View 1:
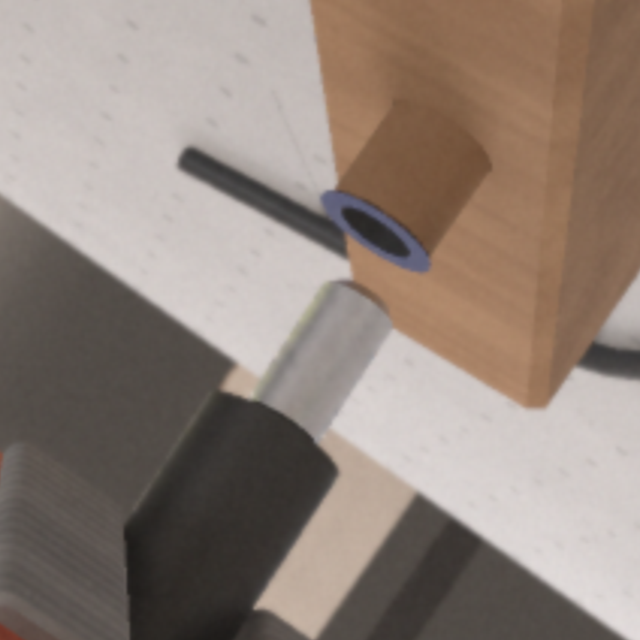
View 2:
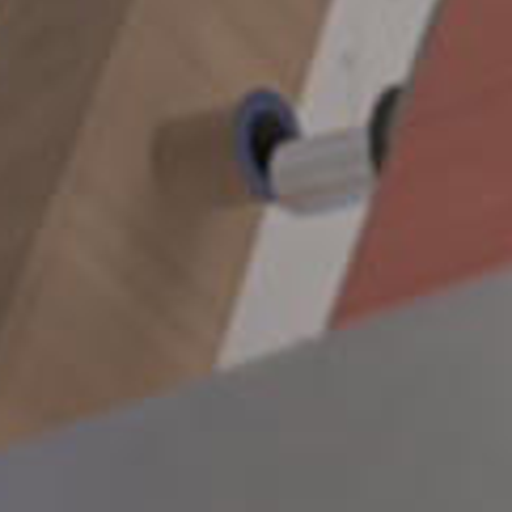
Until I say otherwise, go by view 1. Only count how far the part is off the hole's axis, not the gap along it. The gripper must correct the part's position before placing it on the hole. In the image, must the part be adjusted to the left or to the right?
To the left
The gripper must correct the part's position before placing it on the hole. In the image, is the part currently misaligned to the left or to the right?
To the right
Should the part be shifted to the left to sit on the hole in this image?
Yes
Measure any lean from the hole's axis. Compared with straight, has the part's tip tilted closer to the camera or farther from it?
Farther from the camera.
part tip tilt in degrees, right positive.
-2
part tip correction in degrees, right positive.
2
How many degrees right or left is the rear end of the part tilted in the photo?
2° right.
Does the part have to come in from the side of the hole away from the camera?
No
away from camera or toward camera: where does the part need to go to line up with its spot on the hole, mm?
away from camera, 8.4 mm
